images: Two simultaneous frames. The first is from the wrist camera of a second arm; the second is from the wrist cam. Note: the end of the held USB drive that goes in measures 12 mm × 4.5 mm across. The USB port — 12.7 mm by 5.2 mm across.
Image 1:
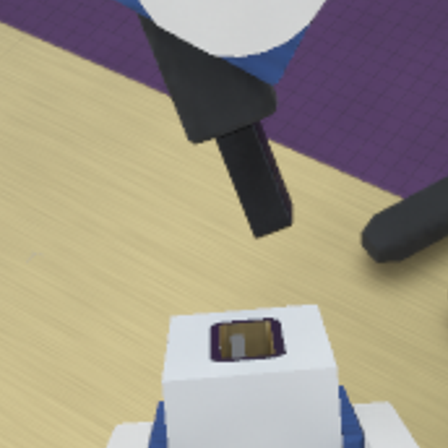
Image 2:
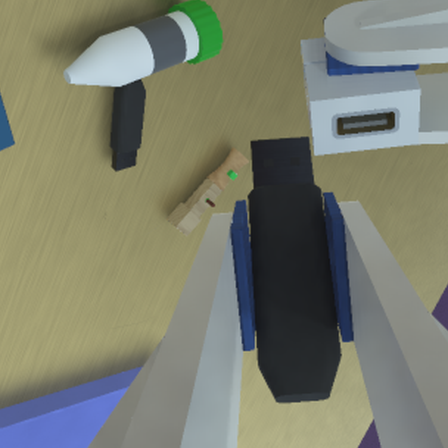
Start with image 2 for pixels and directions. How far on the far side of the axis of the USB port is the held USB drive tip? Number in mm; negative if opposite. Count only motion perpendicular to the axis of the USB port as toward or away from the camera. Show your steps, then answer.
Image 2: tip at (279, 143), USB port at (365, 123)
Image 1: tip at (275, 222), USB port at (246, 339)
Let g be the gap along the axis, d the offset away from image 2's camera, and s the offset to the right in image 2
s ≈ -18.6 mm
In image 2 it looks 0.0 mm out along the axis: 0.67 g + 0.74 d + 0.07 s = 0.0
In image 1 it looks 12.8 mm out along the axis: 0.96 g - 0.02 d - 0.27 s = 12.8
Solving: g = 8.0 mm, d = -5.5 mm
Answer: -5.5
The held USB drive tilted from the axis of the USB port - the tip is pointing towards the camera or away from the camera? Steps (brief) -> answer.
If it were straight, the held USB drive would be seen about 43° from end-on
It's seen about 59° from end-on
Its rear end leans 59 - 43 = 16° away from the camera, so its tip points towards the camera
Answer: towards
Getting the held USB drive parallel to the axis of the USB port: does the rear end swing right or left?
right
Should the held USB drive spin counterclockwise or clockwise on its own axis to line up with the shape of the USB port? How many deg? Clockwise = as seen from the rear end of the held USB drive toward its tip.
4° counterclockwise
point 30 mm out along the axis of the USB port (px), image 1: (220, 35)
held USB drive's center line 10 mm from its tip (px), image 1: (242, 140)
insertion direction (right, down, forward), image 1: [0.08, 0.98, 0.20]
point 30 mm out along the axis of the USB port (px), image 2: (390, 228)
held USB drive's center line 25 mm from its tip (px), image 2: (290, 257)
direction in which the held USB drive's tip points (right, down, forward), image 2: [-0.07, -0.84, 0.54]
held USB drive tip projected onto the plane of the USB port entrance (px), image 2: (277, 118)
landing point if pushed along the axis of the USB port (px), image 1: (280, 291)
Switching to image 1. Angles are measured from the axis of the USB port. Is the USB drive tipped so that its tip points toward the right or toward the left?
Its tip points toward the right.
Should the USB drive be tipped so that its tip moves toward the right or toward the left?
Its tip should move toward the left.
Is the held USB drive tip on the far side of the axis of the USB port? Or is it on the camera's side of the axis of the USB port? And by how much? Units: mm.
19.0 mm to the far side
